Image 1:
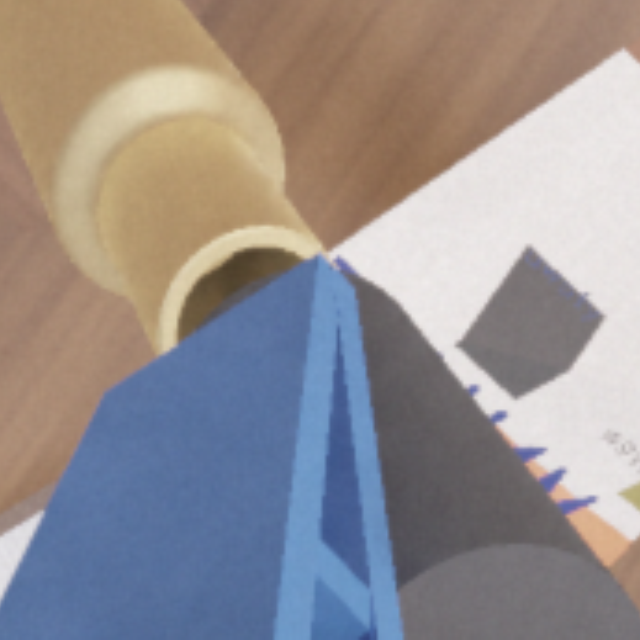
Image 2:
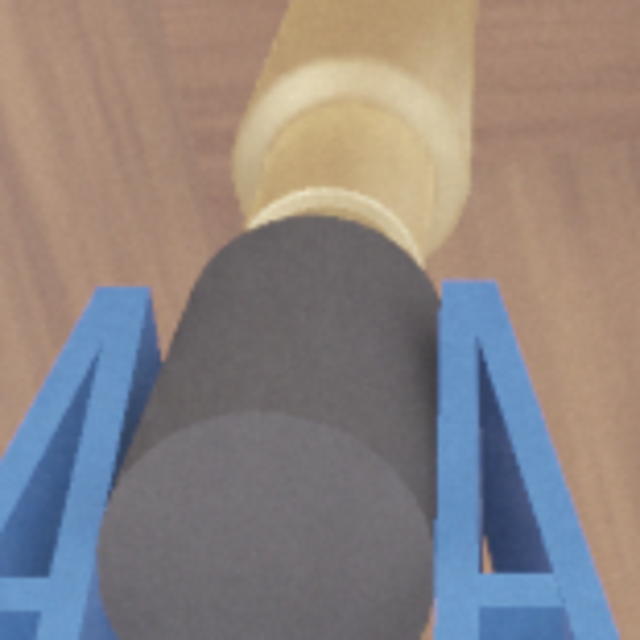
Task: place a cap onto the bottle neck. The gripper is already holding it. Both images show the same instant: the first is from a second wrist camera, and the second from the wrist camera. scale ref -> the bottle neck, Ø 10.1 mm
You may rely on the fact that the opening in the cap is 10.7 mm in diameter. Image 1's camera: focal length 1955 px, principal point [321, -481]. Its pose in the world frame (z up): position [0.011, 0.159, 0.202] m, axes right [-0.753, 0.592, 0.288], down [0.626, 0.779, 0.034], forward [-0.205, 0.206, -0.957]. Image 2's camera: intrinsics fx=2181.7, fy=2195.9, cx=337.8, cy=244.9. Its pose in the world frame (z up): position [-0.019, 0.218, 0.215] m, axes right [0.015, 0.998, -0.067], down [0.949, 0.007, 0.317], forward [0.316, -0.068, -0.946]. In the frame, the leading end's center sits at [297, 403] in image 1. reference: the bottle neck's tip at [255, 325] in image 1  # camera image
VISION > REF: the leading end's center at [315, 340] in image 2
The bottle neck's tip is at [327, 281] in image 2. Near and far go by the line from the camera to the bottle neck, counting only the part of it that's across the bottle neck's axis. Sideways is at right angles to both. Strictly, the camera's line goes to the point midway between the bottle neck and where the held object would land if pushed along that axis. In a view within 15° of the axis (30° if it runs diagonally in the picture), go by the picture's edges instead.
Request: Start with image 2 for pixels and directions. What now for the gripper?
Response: It's lined up and straight, so push it straight on.

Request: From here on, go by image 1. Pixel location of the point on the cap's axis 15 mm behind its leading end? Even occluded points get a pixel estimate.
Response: [400, 579]

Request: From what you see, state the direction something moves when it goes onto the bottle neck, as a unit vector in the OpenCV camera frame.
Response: [-0.29, -0.03, 0.96]

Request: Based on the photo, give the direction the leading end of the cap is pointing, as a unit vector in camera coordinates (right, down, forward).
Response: [-0.29, -0.03, 0.96]

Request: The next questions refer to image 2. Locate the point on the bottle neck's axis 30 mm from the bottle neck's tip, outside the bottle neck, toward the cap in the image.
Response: [273, 534]

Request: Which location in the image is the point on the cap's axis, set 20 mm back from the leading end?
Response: [276, 518]

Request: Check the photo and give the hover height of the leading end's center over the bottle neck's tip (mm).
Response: 8.2 mm

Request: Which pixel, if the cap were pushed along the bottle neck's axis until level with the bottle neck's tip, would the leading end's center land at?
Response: [327, 284]

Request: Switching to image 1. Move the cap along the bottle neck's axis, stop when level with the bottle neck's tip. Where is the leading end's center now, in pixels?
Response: [252, 328]
